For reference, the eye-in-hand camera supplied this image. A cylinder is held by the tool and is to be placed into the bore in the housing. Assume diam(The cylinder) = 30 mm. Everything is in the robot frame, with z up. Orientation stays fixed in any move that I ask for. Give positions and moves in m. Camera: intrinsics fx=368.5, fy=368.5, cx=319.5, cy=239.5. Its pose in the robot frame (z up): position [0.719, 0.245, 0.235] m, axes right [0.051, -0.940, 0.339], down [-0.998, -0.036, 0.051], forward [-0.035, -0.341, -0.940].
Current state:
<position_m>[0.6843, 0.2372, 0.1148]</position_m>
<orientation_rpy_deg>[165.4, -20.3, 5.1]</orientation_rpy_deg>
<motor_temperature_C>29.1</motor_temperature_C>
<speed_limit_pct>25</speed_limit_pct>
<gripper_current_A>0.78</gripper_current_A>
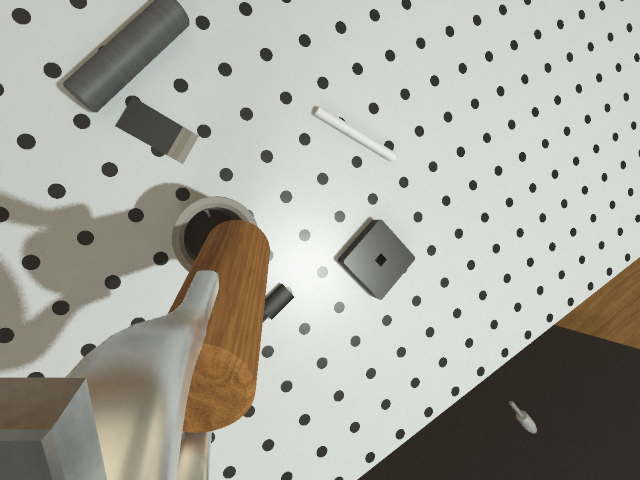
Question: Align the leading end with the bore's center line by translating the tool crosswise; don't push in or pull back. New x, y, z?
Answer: [0.6881, 0.2464, 0.1148]
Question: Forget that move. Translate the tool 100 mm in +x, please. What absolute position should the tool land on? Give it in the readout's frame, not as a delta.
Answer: [0.7843, 0.2372, 0.1148]
